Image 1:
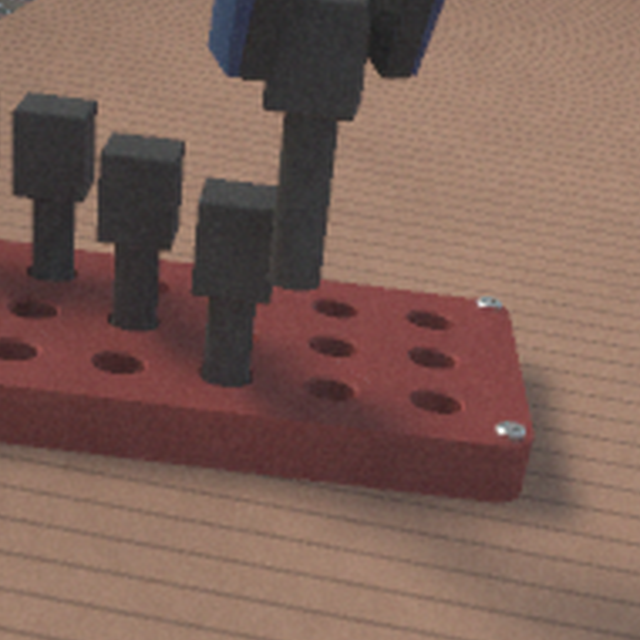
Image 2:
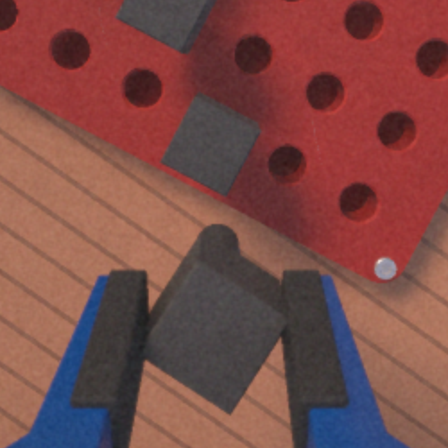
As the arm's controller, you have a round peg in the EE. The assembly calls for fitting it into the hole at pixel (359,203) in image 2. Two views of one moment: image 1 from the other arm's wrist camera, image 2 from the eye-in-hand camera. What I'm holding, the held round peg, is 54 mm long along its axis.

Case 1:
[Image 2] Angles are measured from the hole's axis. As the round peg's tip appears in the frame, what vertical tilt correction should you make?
Tip tilted up

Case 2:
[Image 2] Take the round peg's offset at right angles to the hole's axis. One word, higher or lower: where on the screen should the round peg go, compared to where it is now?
higher

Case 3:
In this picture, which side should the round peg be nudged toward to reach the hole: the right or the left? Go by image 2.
It should be nudged toward the right.
